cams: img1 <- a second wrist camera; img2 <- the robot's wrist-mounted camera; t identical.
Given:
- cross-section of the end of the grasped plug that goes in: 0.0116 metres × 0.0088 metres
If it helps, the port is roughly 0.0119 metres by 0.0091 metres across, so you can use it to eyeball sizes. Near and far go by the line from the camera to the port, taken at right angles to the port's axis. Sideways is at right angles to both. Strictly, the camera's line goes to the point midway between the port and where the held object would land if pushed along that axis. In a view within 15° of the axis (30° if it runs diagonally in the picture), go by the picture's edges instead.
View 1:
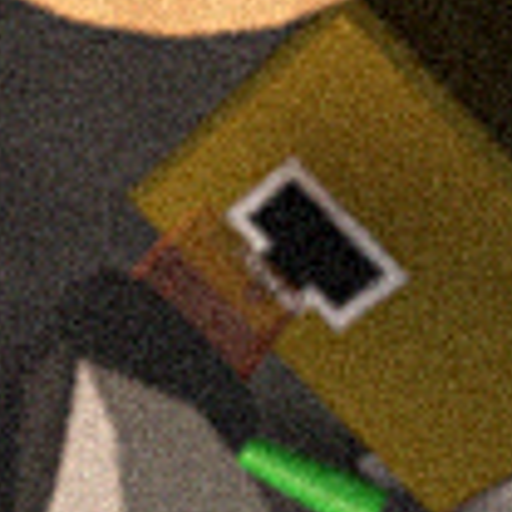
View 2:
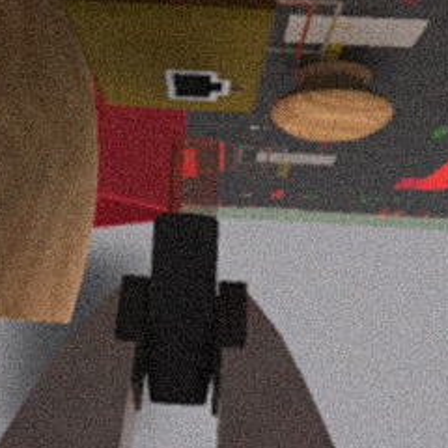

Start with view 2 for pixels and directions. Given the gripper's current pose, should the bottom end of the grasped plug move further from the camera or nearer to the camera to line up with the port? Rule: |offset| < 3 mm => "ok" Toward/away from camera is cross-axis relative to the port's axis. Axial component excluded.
nearer
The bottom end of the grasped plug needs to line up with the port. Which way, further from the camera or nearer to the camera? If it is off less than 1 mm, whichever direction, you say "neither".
nearer
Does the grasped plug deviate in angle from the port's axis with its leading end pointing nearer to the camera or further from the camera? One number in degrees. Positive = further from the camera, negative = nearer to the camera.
1
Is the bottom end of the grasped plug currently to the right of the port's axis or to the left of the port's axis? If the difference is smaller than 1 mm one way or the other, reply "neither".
neither
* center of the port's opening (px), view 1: [315, 245]
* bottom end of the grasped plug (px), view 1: [234, 267]
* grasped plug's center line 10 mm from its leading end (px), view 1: [183, 330]
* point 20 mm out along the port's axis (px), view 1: [221, 365]
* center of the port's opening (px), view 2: [192, 86]
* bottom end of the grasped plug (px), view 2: [190, 144]
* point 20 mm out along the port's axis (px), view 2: [185, 191]
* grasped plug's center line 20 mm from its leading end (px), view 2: [185, 248]
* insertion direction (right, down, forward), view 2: [0.06, -0.99, 0.10]
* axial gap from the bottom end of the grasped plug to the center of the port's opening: 9.9 mm
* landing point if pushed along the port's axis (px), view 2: [193, 94]
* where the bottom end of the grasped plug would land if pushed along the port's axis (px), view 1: [280, 212]
